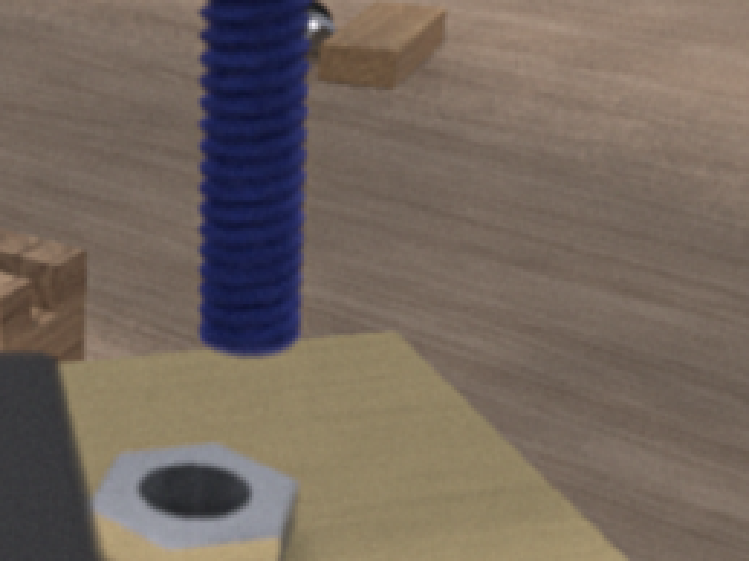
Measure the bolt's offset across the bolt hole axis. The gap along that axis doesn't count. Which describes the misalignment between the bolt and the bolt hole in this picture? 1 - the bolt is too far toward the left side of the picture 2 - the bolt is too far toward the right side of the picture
2

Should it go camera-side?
Yes.

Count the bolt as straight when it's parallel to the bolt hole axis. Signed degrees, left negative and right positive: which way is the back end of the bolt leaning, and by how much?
-2°
